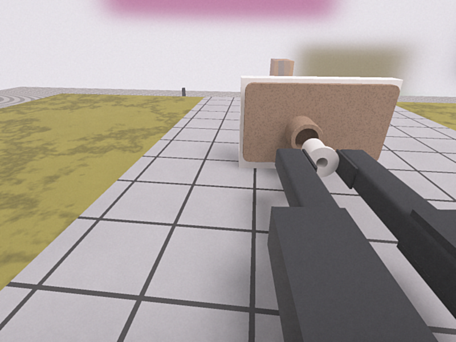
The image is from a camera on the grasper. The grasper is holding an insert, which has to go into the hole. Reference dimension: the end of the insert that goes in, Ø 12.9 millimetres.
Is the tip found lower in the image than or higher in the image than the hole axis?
lower
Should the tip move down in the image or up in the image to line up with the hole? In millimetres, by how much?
up, 1.9 mm
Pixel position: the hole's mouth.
(306, 139)
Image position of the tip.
(312, 148)
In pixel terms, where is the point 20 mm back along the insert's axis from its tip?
(321, 161)
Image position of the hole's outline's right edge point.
(318, 139)
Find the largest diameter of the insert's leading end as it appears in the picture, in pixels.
22 px
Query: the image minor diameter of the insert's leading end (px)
19 px
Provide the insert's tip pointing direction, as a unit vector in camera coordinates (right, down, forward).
[0.08, -0.43, 0.90]
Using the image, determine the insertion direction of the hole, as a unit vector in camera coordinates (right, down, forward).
[0.01, -0.45, 0.89]
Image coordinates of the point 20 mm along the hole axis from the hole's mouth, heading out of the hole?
(316, 151)
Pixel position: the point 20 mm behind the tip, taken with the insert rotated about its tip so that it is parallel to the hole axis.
(323, 162)
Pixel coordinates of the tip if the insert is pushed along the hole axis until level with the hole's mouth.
(307, 142)
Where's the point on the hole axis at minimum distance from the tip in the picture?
(311, 145)
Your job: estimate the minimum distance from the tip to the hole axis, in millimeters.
2.1 mm
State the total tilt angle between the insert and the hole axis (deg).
4°
